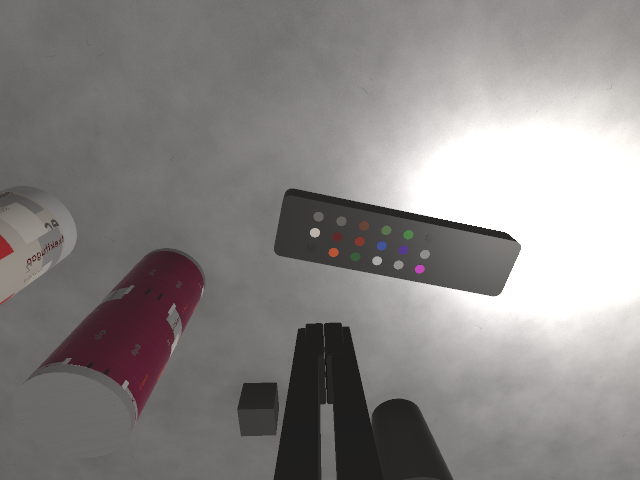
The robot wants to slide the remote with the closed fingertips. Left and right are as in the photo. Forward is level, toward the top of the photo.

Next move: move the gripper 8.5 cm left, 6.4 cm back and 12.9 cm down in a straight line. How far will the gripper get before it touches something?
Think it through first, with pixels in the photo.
Path of the gripper's tip: [324, 346] to [203, 305]
Height above the table: 15.6 cm to 2.7 cm
After 15.0 cm, the body of the gripper hits the can at [131, 426].
Answer: About 15.0 cm
